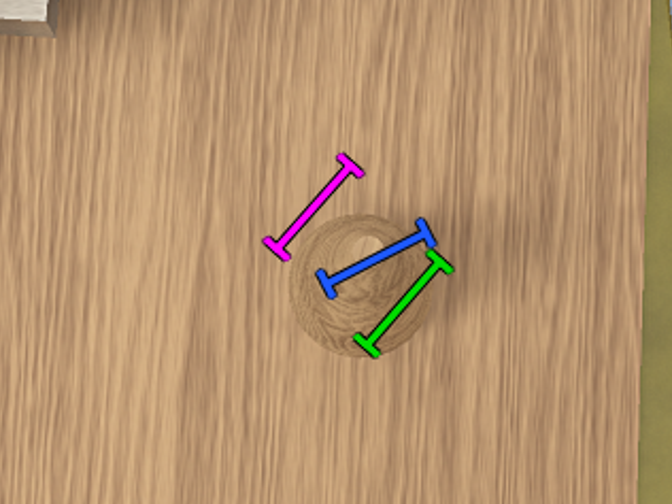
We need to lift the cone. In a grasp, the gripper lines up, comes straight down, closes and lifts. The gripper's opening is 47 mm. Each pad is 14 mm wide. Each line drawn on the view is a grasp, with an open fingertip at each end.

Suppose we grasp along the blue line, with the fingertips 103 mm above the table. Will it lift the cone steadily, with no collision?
Yes.
